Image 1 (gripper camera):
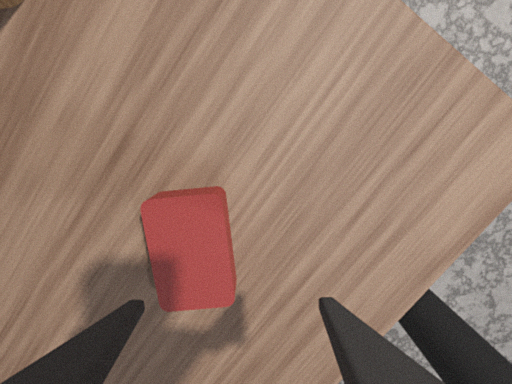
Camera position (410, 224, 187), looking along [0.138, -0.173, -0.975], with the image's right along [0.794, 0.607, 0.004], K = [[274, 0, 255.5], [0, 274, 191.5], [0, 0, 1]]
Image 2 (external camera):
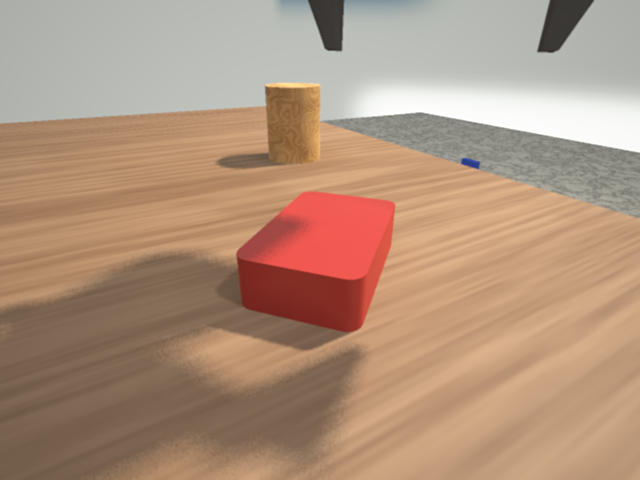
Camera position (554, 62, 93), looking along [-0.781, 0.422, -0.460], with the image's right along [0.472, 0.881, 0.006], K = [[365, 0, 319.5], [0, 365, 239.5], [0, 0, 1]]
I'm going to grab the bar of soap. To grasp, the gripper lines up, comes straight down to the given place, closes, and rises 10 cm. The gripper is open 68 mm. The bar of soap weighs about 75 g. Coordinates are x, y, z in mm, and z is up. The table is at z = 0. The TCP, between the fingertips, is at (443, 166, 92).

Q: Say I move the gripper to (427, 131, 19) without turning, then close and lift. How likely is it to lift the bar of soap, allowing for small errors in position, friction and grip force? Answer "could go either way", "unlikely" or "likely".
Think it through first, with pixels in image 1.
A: Open fingertips: (138, 260) and (240, 258)
Their height above the table: 19 mm
Way in: clear.
The fingers overlap it by 5 mm from their tips.
Width at the pads: 50 mm
Once gripped, the pads press on it about 5° from head-on.
Weight: about 75 g
Center of mass: (193, 248), 5 mm horizontally from the middle of where it's gripped
The pads can hold that.
Answer: likely
